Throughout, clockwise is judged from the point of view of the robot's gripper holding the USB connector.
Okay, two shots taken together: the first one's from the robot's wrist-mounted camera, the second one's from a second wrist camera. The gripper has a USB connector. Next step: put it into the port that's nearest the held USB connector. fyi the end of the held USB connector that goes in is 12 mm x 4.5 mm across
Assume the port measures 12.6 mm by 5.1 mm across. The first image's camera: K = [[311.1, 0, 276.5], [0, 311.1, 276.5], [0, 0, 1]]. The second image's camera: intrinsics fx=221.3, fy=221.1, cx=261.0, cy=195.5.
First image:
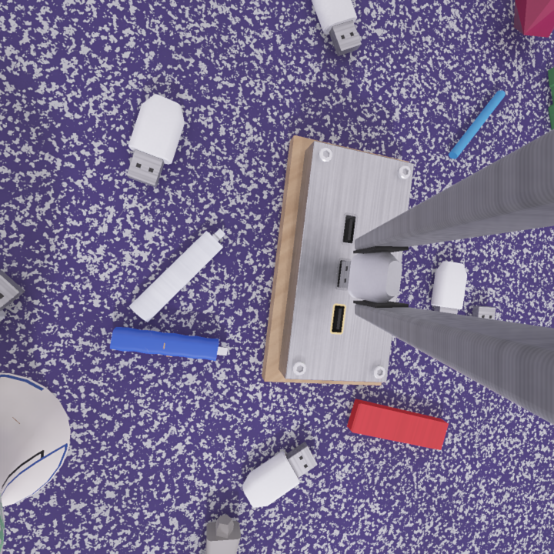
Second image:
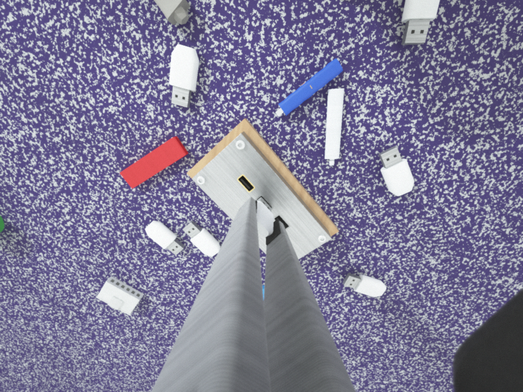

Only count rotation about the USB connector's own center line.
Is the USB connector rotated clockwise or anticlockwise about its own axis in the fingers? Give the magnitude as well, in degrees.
Clockwise, 6 deg

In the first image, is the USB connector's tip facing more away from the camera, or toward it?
Away

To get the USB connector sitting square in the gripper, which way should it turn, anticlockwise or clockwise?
Anticlockwise
